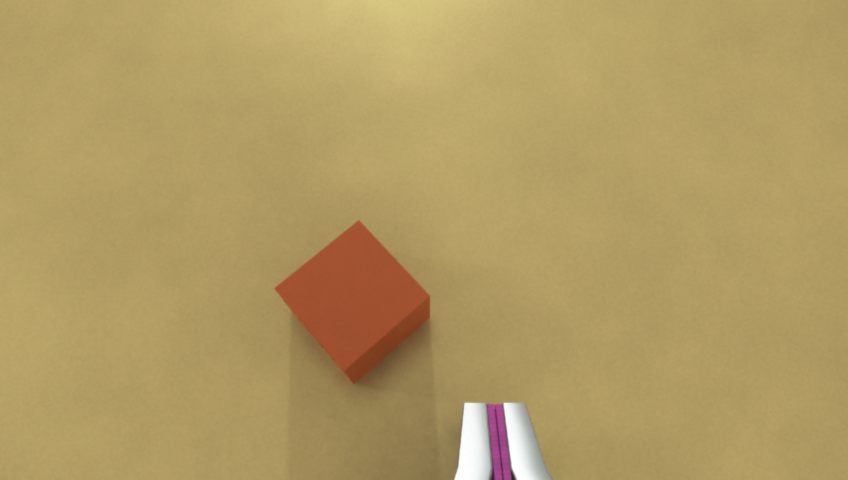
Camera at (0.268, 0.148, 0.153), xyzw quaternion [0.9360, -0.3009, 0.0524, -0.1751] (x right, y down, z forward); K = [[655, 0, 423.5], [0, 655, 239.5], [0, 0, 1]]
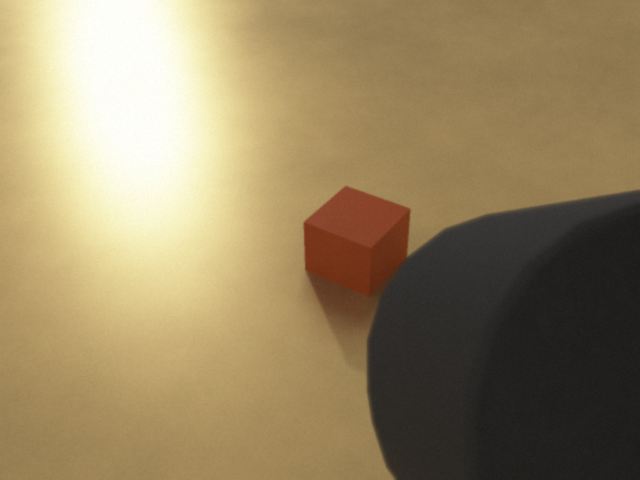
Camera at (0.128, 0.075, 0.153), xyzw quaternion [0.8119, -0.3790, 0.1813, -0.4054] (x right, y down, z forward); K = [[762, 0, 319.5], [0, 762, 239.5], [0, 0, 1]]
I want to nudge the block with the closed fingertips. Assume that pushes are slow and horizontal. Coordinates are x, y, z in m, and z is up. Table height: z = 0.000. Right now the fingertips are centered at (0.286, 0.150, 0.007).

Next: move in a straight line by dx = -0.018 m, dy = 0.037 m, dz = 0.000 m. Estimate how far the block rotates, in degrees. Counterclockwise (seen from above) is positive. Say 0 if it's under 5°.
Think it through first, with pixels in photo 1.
The push goes from (492, 431) to (329, 340).
In photo 1, it goes mostly left.
The center of mass is at (356, 303).
The push's line passes below the center of mass.
Pushing left, below the center of mass, turns it clockwise.
Answer: -44

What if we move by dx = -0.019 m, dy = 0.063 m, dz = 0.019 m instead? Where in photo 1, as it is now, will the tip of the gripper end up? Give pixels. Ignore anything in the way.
(244, 225)

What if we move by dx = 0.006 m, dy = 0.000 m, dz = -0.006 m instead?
(511, 417)
